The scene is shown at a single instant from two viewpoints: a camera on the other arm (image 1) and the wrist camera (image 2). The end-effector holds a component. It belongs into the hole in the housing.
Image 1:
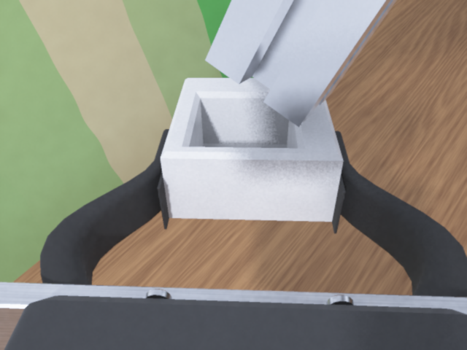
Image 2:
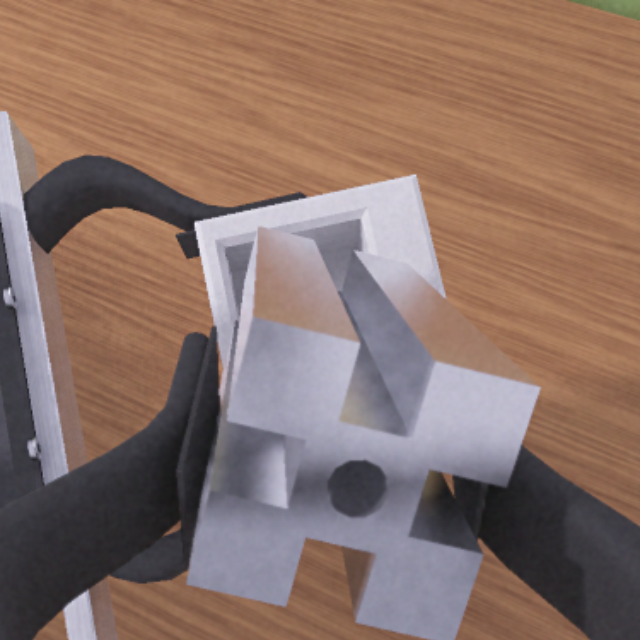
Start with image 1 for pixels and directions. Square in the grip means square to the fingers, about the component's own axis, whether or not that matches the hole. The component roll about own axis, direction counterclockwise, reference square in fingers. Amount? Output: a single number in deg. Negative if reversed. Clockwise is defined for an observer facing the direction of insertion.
-12
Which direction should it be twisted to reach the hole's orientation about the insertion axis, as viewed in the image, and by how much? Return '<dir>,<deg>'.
counterclockwise,26
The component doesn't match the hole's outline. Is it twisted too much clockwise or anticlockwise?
clockwise
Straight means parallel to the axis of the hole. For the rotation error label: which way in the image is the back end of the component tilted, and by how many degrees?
Right, 26°
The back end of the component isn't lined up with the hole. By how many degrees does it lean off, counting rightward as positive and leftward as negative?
+26°
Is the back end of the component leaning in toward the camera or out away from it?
toward
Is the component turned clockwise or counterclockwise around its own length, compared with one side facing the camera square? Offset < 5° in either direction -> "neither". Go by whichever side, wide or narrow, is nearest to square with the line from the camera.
clockwise
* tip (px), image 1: (272, 78)
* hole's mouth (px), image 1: (244, 116)
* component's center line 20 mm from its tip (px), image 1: (310, 14)
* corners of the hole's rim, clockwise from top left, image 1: (199, 93), (291, 94), (298, 145), (188, 143)
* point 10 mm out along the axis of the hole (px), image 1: (244, 86)
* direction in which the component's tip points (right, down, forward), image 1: [-0.41, 0.68, 0.61]
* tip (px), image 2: (313, 319)
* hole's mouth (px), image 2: (306, 297)
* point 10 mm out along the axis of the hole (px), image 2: (306, 283)
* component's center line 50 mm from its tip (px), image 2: (330, 383)
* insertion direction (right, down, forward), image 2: [0.05, 0.16, 0.99]
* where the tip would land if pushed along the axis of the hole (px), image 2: (313, 334)
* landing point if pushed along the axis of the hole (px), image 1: (270, 117)
